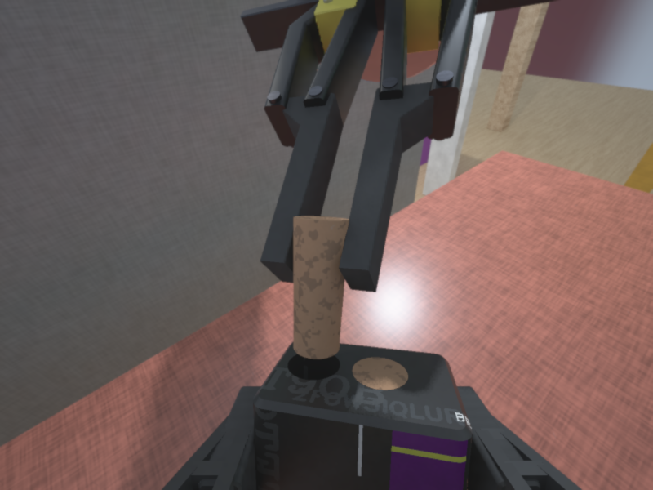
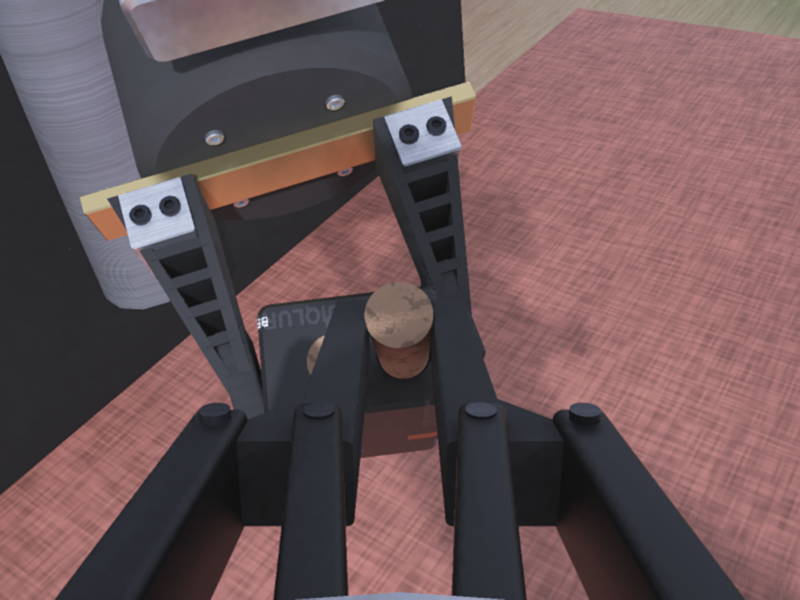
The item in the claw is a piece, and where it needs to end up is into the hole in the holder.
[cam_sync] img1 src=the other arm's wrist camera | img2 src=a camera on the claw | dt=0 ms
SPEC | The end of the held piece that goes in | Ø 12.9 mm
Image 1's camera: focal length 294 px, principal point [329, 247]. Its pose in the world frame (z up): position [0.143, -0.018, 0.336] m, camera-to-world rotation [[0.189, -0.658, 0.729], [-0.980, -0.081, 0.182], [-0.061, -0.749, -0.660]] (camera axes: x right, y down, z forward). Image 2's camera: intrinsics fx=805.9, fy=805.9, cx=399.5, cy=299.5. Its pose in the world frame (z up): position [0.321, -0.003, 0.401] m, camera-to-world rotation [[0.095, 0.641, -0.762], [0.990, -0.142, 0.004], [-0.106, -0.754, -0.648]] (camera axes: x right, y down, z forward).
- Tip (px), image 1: [316, 346]
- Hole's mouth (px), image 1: [314, 364]
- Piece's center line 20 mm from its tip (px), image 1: [319, 272]
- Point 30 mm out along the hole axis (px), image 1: [313, 251]
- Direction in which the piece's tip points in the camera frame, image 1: [-0.04, 0.99, 0.17]
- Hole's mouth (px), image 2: [403, 351]
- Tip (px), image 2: [403, 353]
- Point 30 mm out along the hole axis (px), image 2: [404, 316]
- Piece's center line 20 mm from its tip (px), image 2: [401, 332]
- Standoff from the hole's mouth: 4.1 mm
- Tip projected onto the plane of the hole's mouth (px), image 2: [403, 358]
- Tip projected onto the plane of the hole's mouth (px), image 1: [316, 360]
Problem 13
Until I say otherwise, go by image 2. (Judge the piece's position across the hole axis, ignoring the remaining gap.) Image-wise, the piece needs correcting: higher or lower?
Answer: Higher
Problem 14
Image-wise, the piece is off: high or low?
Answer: Low
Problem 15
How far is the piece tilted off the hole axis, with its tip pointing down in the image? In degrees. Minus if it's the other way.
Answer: -1
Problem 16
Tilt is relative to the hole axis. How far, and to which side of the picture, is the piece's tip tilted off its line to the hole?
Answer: 2° to the right
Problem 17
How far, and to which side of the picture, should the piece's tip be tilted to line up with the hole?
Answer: 2° to the left
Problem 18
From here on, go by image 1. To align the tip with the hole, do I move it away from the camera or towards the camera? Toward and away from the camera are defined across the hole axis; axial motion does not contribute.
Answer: Towards
